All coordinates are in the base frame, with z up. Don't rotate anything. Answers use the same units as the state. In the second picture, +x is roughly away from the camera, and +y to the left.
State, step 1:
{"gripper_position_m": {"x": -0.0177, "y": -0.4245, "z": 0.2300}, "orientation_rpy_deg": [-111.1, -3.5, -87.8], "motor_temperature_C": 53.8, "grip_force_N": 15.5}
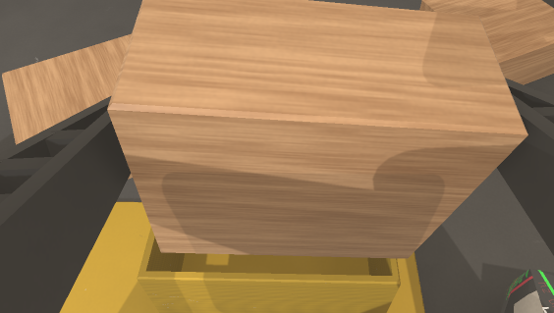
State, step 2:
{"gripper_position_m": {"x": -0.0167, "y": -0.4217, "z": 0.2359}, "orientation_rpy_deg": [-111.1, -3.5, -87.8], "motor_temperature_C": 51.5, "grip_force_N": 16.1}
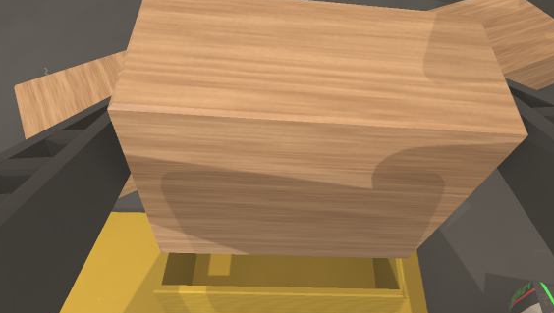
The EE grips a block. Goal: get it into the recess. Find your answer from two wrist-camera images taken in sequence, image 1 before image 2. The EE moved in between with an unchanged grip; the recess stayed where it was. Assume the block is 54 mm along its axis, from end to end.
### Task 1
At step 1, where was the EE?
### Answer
{"x": -0.0177, "y": -0.4245, "z": 0.2300}
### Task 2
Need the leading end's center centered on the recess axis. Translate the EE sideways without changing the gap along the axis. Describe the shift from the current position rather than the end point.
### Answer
{"x": -0.0003, "y": 0.0014, "z": 0.0000}
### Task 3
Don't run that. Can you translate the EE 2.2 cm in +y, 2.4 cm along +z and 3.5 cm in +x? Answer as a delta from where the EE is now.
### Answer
{"x": 0.0350, "y": 0.0220, "z": 0.0240}
